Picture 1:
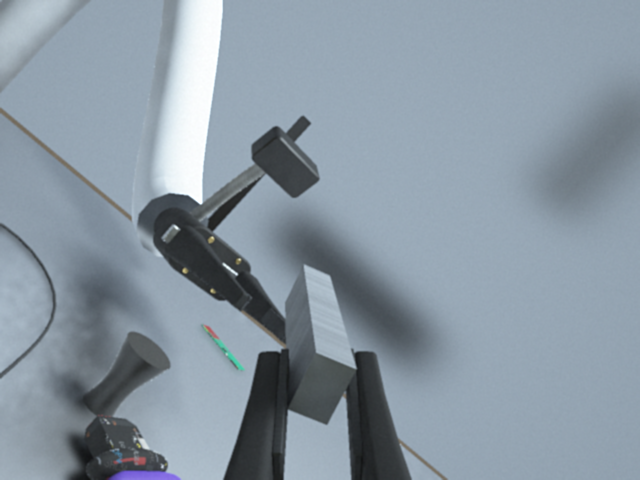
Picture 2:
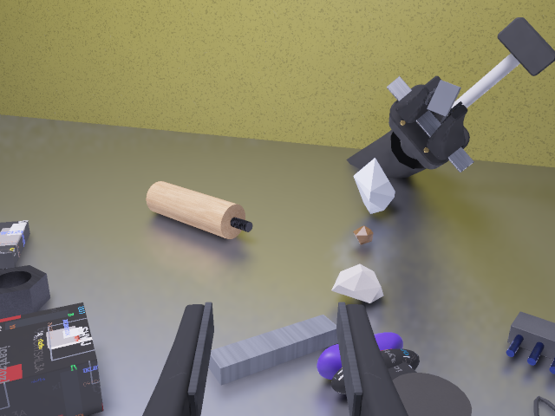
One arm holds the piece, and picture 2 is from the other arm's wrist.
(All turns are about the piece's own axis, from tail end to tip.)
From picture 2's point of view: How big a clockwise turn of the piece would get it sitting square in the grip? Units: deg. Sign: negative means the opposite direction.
+25
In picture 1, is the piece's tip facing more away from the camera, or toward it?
Away
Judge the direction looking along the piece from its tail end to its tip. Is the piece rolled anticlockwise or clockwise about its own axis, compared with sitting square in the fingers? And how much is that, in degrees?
25 degrees clockwise
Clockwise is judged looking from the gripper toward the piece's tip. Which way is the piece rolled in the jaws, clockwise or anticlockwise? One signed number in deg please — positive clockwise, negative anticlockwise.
+25
